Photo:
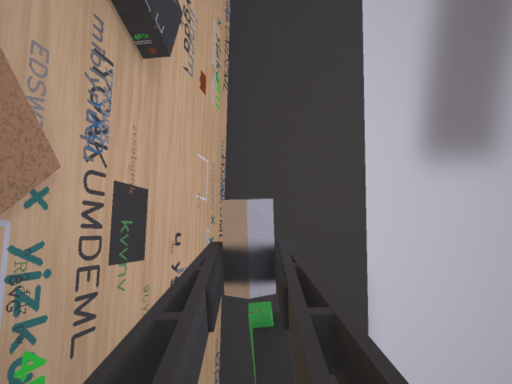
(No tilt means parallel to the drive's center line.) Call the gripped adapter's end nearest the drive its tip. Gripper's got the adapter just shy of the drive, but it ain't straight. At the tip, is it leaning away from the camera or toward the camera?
Toward
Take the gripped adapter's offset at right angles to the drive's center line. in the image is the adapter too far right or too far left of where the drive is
too far left
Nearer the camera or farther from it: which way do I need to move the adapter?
Farther from it.
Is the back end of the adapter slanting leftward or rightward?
It slants rightward.
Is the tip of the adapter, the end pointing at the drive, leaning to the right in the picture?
No
